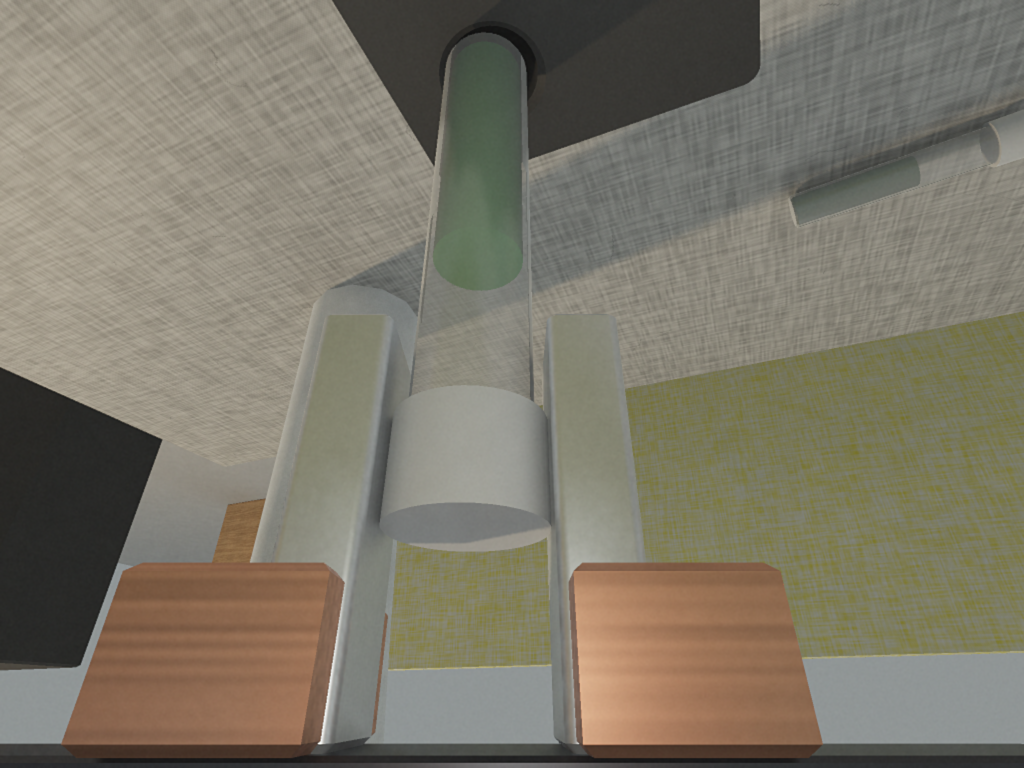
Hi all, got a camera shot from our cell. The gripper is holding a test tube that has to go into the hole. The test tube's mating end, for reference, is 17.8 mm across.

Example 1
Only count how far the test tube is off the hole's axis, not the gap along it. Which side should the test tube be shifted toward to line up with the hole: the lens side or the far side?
the far side
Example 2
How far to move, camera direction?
2.4 mm away from the camera.
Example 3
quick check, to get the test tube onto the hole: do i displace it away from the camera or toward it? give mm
away from the camera, 2.4 mm
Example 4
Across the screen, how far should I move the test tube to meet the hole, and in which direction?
1.5 mm to the right
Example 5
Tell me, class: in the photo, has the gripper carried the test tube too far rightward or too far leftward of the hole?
It has carried it too far leftward.
